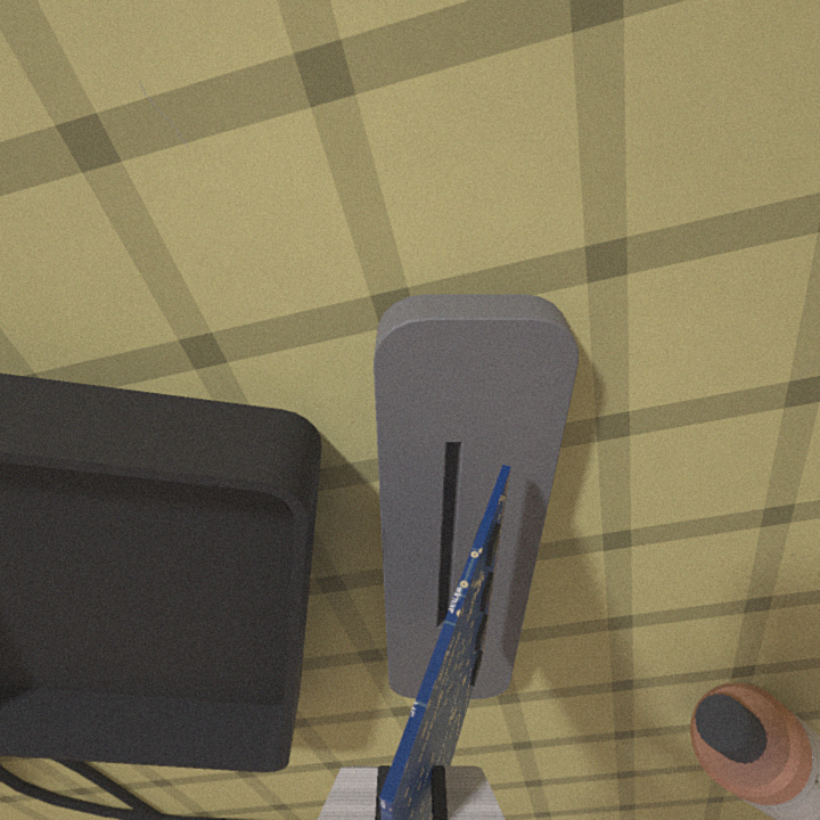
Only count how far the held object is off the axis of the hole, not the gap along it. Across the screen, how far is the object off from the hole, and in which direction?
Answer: 9.5 mm to the right
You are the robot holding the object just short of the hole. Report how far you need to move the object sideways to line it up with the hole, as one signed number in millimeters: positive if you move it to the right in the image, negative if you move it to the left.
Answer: -9.5 mm
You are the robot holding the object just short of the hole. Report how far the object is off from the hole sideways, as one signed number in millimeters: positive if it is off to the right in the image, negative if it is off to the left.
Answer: +9.5 mm
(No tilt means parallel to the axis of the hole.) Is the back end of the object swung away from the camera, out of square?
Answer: No
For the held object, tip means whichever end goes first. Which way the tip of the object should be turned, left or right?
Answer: It should be turned to the left.
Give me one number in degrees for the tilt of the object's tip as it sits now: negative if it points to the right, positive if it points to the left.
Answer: -21°
